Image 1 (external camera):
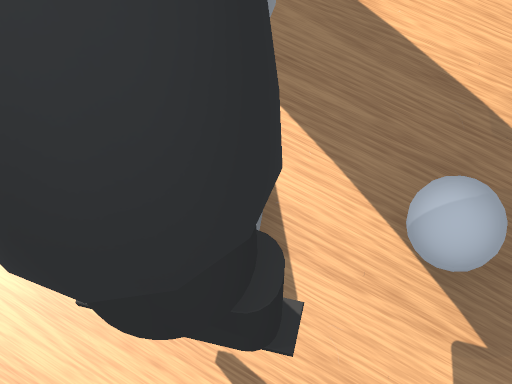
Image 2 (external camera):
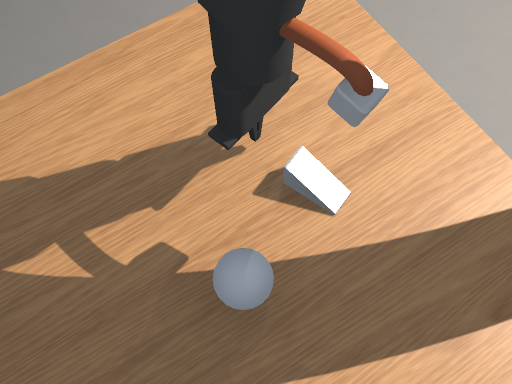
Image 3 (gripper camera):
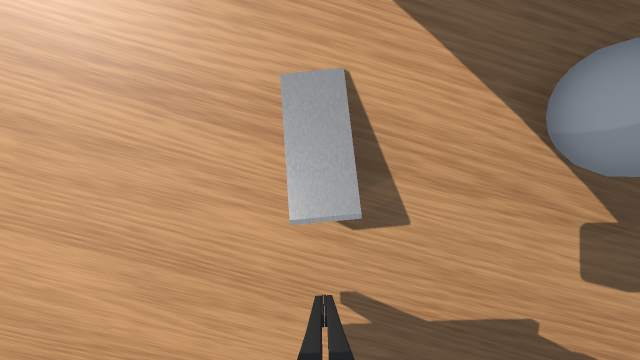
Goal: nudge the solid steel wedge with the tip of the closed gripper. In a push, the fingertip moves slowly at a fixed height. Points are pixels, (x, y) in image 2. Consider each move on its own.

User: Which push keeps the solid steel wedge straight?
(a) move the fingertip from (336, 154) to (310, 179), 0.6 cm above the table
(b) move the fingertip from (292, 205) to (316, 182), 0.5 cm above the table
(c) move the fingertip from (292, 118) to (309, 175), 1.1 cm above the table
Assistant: (a)
